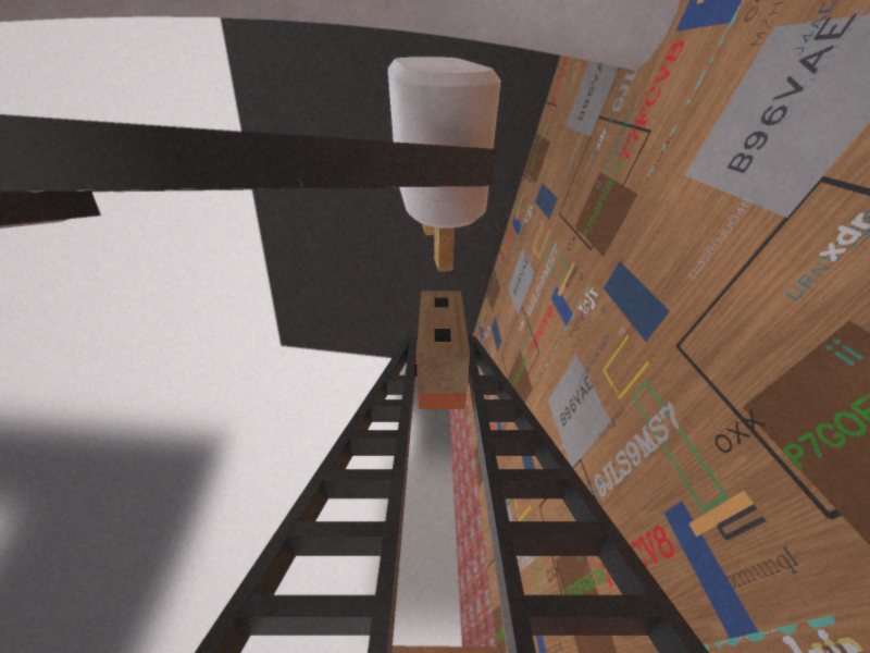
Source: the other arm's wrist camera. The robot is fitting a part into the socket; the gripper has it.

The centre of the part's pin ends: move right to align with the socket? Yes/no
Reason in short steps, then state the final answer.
Leading end at (436, 247), socket at (442, 317)
Gap along the axis ≈ 25.6 mm
Pushed straight in, it lands at (435, 317)
Its miss has a component of 6.0 px left
Scale that way ≈ 2.81 px/mm
Offset = 6.0 / 2.81 = 2.1 mm
Answer: yes
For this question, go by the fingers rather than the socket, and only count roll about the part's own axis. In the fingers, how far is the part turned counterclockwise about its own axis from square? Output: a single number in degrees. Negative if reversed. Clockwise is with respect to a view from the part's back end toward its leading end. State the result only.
-1
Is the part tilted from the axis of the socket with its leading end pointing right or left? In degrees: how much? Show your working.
Leading end at (436, 247)
30 mm back along its center line: (436, 138)
If it were straight, that would be at (436, 134)
The difference has a component of 0.6 px right
At about 3.94 px/mm, that's 0.6 / 3.94 = 0.2 mm
Its back end leans asin(0.2 / 30) = 0° that way
Answer: 0°
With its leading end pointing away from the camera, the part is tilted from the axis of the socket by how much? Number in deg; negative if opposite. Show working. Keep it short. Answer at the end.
If it were straight, the part would be seen about 71° from end-on
It's seen about 61° from end-on
Its back end leans 71 - 61 = 10° towards the camera, so its leading end points away from the camera
Answer: 10
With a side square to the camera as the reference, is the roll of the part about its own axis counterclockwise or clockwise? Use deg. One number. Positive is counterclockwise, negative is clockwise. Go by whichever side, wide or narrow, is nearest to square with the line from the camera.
11
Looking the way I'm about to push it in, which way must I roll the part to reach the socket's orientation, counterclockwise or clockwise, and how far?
Clockwise, 11°.
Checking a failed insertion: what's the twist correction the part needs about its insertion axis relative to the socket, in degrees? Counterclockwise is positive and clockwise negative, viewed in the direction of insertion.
-11°
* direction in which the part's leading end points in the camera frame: [0.00, 0.73, 0.68]
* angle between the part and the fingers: 87°
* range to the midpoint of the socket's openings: 11.4 cm
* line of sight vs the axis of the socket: 58°
